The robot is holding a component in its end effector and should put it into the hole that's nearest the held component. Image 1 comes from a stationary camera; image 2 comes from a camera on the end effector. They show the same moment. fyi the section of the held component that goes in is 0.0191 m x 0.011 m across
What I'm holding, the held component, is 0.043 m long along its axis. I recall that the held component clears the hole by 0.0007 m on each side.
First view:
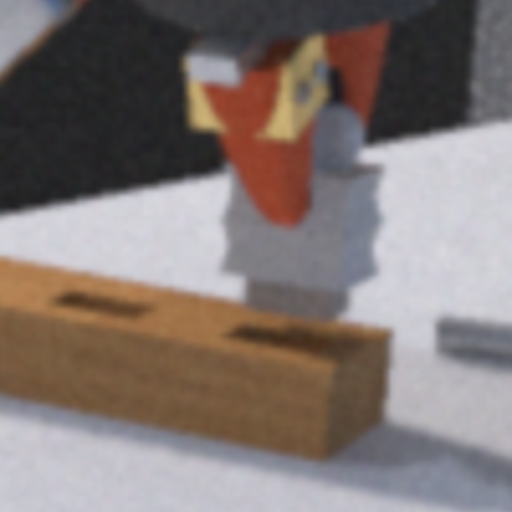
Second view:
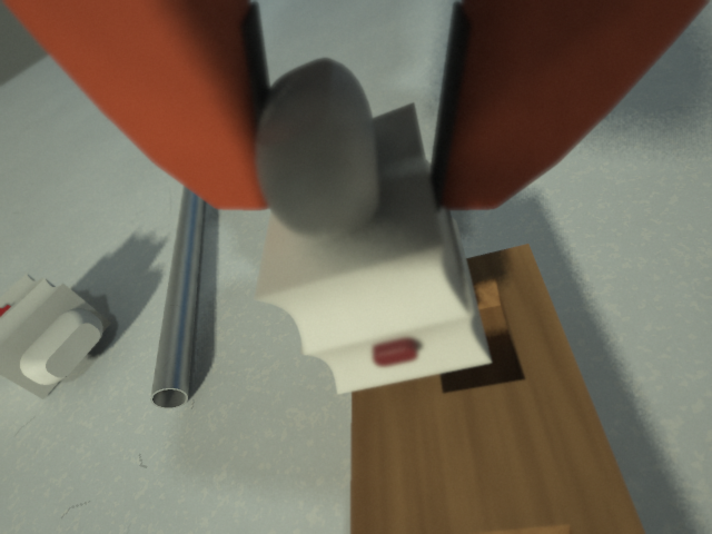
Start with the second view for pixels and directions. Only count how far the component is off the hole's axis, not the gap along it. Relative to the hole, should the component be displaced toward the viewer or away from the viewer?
Toward the viewer
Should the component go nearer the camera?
Yes
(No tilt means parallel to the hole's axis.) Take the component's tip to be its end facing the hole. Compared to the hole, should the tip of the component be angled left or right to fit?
Left.
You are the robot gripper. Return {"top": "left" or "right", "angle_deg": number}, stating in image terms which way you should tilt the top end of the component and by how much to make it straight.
{"top": "right", "angle_deg": 3}
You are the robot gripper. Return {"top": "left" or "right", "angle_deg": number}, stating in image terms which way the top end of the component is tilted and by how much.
{"top": "left", "angle_deg": 3}
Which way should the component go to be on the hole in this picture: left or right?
right
